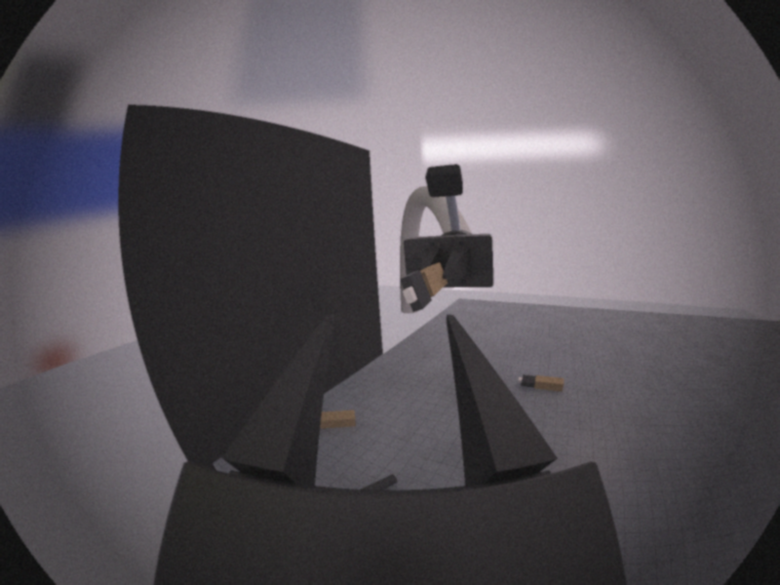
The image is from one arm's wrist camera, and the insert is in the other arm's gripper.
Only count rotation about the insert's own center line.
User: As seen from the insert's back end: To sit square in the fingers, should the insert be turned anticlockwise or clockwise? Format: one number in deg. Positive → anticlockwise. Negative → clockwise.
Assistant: 19
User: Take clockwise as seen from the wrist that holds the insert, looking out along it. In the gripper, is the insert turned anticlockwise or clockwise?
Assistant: clockwise
